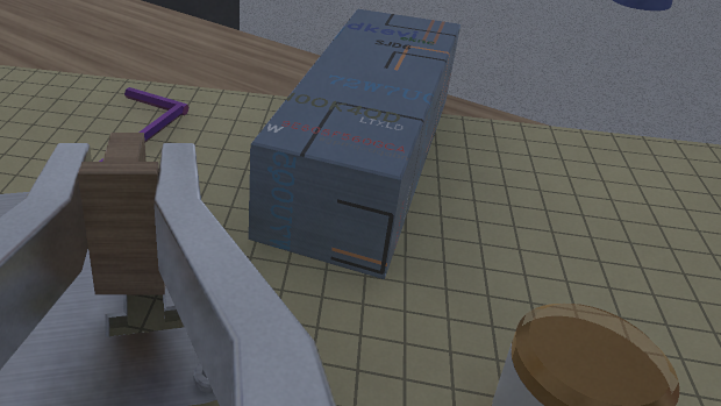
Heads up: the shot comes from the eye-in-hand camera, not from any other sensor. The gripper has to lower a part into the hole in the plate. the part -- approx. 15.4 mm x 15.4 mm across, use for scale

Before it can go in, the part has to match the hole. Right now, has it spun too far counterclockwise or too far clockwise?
clockwise

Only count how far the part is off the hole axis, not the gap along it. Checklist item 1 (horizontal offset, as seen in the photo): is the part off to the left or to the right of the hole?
Left

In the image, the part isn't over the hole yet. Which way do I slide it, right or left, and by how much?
Right, 1.8 mm

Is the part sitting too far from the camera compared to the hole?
Yes

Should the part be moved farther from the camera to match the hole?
No
